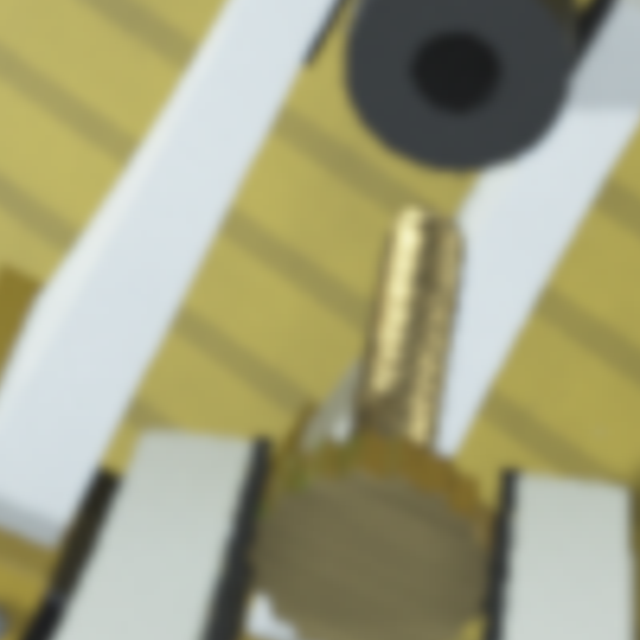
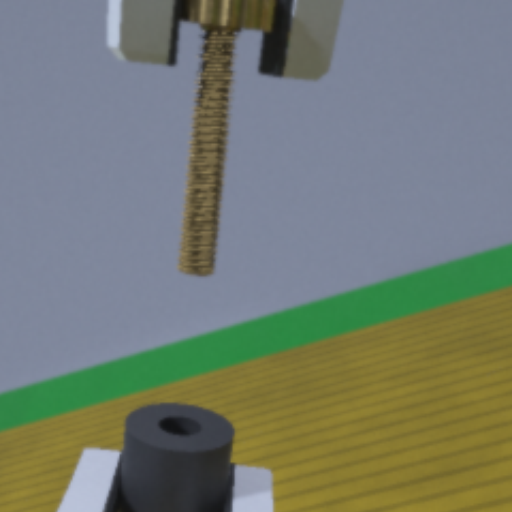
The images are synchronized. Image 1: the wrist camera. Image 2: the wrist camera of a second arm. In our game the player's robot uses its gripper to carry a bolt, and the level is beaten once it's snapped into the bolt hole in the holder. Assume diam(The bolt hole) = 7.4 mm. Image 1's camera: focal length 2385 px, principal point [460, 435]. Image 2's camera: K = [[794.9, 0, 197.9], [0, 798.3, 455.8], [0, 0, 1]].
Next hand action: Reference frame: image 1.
It's lined up and straight, so slide it straight in.
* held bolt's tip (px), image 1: [426, 242]
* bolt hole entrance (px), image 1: [456, 72]
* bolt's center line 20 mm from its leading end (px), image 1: [398, 403]
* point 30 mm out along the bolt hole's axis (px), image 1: [422, 270]
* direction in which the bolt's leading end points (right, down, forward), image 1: [0.08, -0.58, 0.81]
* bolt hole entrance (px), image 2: [179, 425]
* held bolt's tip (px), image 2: [195, 271]
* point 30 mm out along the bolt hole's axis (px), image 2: [198, 246]
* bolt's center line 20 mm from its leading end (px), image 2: [210, 131]
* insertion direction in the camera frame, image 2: [-0.10, 0.88, 0.46]
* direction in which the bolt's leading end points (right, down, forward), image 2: [-0.10, 0.88, 0.46]
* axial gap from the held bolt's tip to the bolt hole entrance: 0.026 m
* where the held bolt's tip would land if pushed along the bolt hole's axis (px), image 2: [179, 425]
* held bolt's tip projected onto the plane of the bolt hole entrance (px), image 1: [456, 72]
